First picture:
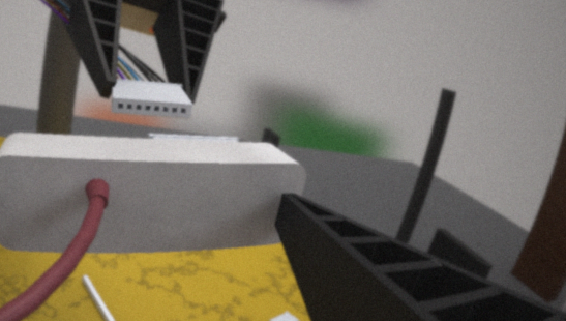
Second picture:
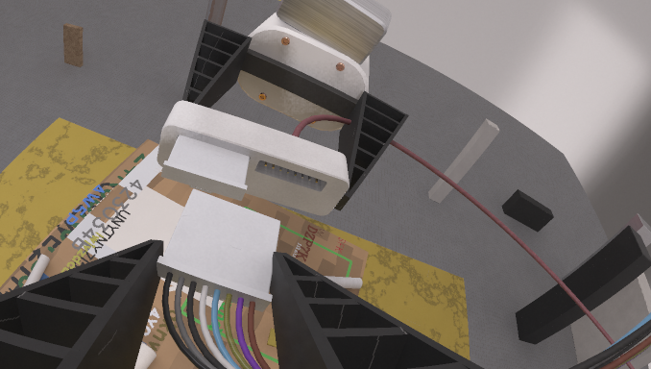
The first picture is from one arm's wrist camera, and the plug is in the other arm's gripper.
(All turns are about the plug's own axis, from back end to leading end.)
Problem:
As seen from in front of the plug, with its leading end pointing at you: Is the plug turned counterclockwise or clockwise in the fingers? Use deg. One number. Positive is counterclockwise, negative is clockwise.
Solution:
+11
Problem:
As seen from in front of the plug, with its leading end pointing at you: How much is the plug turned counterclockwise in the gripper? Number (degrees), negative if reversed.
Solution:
+11
